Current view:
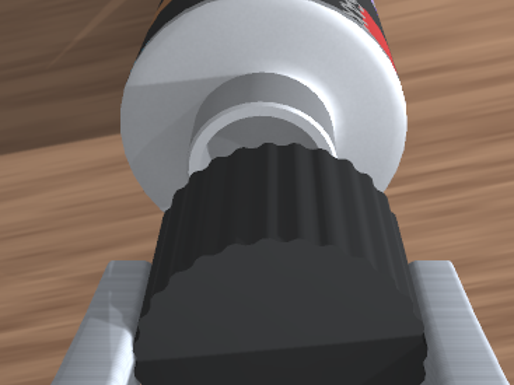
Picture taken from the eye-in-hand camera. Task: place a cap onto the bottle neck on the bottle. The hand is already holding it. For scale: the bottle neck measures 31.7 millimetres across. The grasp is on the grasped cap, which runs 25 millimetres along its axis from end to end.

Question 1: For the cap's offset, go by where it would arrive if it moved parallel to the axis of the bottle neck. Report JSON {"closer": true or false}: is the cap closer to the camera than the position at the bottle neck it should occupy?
{"closer": true}

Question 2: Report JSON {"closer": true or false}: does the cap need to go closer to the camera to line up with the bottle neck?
{"closer": false}

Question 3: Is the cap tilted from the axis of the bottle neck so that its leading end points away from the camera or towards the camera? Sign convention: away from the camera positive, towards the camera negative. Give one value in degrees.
1.0

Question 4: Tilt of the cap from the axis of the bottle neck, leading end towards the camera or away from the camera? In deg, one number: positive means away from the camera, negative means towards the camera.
1.0
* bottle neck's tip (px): [261, 171]
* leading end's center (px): [279, 249]
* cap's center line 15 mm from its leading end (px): [280, 312]
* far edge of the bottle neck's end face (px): [260, 233]
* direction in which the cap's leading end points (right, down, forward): [-0.01, -0.37, 0.93]
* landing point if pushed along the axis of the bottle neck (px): [279, 138]
